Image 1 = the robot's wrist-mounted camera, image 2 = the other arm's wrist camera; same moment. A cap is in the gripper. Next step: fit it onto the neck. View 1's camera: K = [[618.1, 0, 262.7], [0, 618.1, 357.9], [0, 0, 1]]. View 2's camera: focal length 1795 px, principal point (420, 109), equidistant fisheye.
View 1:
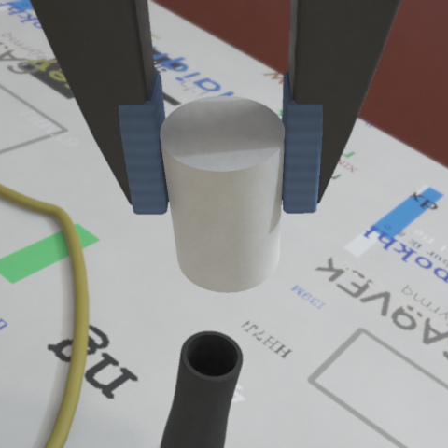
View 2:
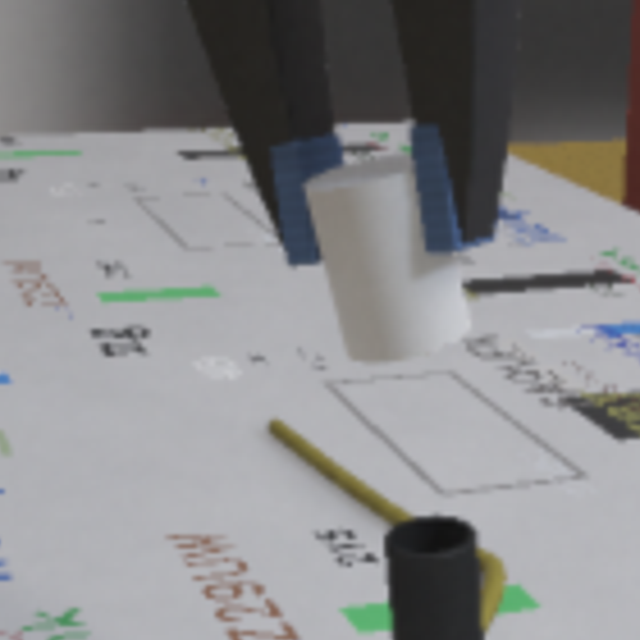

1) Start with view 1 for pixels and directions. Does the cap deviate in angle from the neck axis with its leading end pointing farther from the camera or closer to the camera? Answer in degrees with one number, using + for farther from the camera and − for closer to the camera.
2
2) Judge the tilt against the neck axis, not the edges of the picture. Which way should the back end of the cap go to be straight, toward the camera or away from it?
Away from the camera, by 2°.
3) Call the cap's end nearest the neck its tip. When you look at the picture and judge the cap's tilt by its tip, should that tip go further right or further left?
The tip should go further left.
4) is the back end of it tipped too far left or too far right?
left
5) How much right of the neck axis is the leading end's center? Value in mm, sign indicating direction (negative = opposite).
-1.2
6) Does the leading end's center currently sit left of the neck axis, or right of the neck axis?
left
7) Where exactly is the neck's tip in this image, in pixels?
(212, 355)
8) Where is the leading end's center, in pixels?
(228, 255)
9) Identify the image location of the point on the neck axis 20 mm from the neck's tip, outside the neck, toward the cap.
(222, 307)
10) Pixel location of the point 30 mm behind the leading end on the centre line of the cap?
(222, 136)
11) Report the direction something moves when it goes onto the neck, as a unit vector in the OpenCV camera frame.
[-0.19, 0.58, 0.79]
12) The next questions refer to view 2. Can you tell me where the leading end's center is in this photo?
(409, 341)
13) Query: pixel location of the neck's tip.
(430, 535)
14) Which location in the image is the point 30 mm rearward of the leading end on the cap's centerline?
(369, 176)
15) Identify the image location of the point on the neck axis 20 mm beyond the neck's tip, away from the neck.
(423, 435)
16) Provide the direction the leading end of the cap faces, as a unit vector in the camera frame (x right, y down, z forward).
[0.23, 0.96, 0.15]
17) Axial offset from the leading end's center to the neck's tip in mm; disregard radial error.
37.9 mm
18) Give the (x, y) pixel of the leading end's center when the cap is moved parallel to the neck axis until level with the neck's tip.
(423, 534)
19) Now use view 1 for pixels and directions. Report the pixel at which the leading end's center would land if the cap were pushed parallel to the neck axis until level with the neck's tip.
(207, 355)
